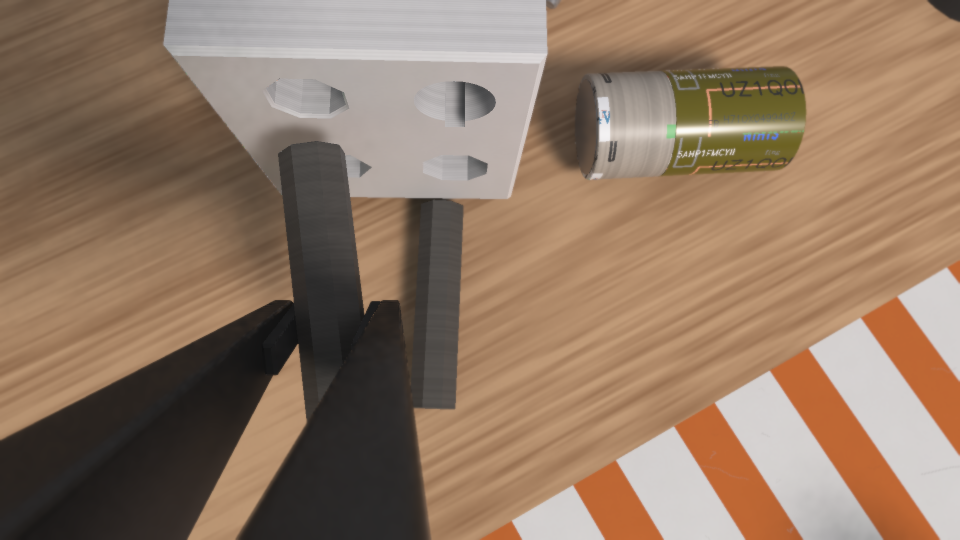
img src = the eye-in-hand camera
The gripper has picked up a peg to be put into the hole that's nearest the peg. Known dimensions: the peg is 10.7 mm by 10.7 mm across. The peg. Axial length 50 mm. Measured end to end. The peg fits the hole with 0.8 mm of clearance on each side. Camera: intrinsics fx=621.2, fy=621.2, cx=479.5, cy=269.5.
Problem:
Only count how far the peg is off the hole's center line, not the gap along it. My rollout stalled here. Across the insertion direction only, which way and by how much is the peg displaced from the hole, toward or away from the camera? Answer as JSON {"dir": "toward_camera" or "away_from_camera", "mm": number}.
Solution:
{"dir": "away_from_camera", "mm": 5.5}
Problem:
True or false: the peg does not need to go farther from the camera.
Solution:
True
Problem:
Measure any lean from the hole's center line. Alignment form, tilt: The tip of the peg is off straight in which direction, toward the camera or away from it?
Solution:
The tip is off straight by 3° toward the camera.
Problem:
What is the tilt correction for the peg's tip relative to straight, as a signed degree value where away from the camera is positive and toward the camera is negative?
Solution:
+3°
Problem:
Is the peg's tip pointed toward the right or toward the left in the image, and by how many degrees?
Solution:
Toward the left, 10°
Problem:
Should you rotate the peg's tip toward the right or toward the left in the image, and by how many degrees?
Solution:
Toward the right, 10°
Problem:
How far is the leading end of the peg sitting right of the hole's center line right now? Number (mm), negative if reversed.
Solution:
1.4
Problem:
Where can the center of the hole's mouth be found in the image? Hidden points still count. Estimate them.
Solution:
(306, 99)
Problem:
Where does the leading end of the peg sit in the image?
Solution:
(312, 152)
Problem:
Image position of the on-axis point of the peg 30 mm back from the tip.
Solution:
(331, 321)
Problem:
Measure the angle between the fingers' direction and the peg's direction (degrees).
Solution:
64 degrees
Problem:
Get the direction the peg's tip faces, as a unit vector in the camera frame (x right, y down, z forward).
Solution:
[-0.14, -0.98, 0.13]
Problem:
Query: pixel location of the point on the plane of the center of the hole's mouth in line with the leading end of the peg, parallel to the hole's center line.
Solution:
(314, 115)
